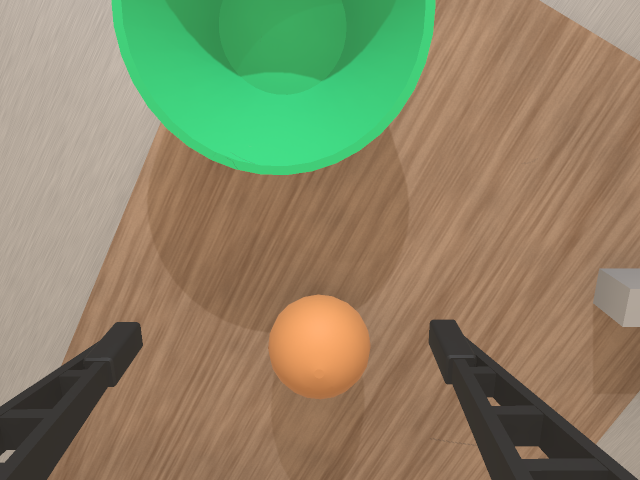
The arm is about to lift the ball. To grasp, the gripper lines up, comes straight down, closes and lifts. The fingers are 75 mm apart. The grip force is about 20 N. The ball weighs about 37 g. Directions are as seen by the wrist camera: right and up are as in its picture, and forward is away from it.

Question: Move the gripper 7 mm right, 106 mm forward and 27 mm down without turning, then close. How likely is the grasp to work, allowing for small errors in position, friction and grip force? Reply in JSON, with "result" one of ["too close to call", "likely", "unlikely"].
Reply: {"result": "likely"}

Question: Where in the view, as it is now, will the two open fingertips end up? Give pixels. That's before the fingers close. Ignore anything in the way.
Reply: (236, 347) and (394, 346)

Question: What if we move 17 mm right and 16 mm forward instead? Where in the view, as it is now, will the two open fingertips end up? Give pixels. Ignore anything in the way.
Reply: (221, 323) and (475, 321)

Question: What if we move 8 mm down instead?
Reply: (142, 363) and (428, 361)

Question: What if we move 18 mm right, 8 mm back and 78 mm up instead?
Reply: (205, 24) and (509, 20)

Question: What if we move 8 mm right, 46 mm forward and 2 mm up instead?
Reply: (211, 305) and (423, 303)
